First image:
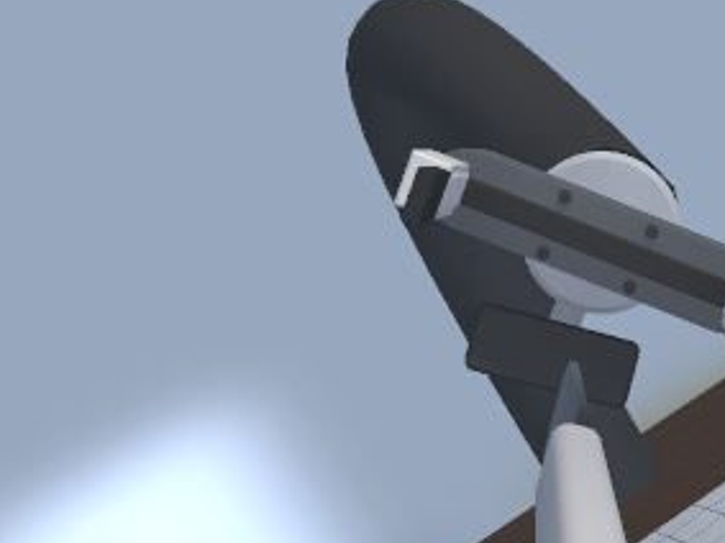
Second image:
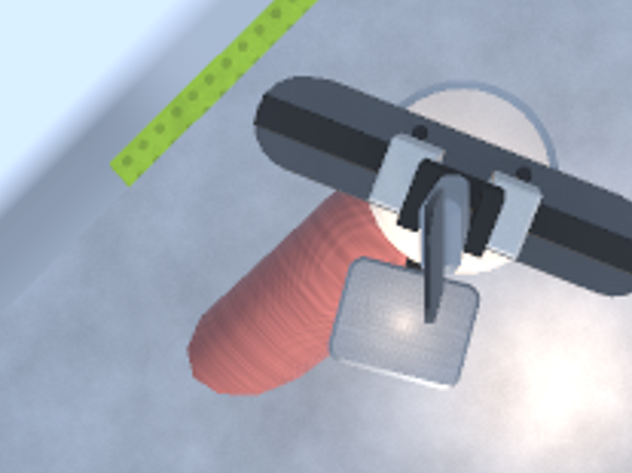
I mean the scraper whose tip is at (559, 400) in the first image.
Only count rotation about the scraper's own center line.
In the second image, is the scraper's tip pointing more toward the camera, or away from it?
Toward
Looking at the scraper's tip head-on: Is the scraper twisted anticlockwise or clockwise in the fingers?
Anticlockwise
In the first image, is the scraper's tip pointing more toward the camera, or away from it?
Away
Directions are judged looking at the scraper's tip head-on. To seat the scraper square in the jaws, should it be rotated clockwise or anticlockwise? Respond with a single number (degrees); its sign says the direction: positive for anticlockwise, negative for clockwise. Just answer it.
-22
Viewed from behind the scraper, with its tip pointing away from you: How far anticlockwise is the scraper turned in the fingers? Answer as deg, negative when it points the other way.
-22
